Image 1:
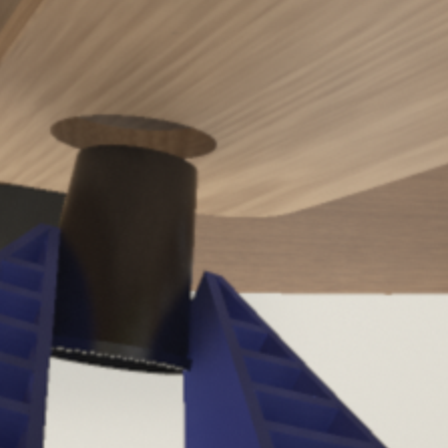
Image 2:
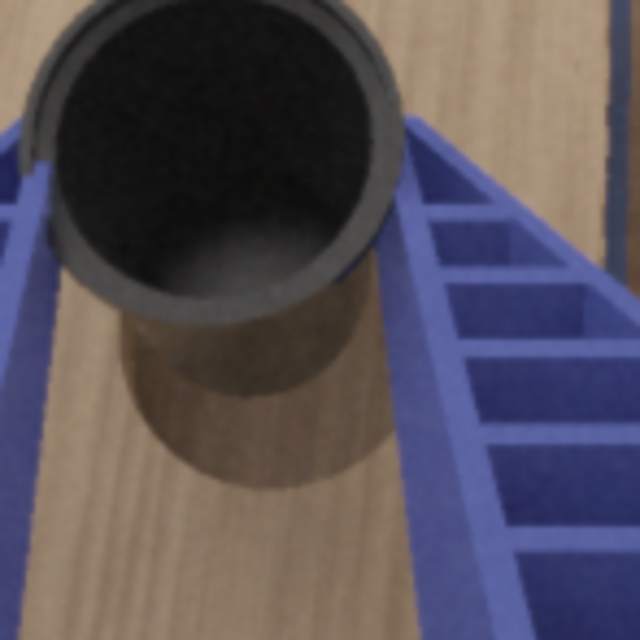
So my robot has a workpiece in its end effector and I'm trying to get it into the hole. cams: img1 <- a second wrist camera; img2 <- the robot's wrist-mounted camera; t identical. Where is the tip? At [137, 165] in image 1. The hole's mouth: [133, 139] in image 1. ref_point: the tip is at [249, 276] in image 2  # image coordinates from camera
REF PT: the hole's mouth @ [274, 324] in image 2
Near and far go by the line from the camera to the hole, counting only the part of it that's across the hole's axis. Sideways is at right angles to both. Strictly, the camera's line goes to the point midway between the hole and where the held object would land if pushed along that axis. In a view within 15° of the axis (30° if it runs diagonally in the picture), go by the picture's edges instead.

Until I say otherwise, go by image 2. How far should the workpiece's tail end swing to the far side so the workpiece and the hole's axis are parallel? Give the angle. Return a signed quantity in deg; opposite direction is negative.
4
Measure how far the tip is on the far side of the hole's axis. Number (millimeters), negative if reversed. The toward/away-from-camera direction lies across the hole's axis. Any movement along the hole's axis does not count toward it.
4
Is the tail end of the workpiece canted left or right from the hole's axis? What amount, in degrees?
2° right
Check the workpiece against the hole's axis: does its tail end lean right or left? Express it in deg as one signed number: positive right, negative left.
2
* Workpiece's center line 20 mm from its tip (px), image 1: [120, 273]
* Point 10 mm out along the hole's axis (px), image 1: [128, 194]
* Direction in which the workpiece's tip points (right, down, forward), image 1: [0.15, -0.91, 0.38]
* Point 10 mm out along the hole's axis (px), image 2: [259, 286]
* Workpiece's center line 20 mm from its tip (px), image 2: [229, 201]
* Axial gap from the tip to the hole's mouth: 4 mm
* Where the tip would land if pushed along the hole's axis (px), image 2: [255, 290]
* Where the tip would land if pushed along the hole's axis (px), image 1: [139, 145]
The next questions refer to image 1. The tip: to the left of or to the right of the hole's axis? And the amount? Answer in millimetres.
1 mm right
